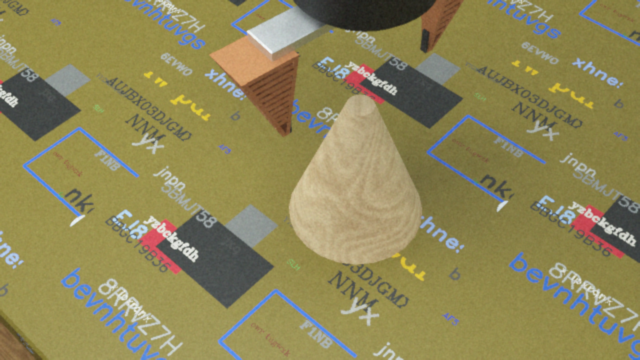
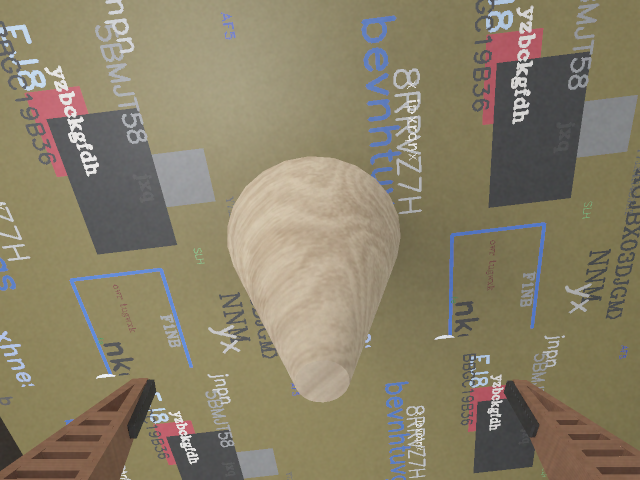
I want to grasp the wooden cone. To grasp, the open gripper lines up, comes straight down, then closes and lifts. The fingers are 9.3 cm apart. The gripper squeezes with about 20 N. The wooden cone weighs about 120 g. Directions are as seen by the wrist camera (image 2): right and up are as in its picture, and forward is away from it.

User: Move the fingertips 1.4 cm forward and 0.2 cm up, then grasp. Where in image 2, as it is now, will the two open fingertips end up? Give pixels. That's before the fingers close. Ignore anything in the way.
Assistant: [174, 361] and [484, 363]

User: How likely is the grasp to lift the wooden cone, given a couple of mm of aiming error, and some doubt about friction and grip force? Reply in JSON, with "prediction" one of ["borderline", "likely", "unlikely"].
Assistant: {"prediction": "likely"}

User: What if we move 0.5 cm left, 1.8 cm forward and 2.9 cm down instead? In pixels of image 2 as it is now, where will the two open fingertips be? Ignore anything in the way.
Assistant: [160, 459] and [462, 457]

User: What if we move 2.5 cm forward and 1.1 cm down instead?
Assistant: [186, 392] and [471, 392]

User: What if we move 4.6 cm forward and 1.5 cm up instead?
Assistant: [203, 302] and [452, 305]
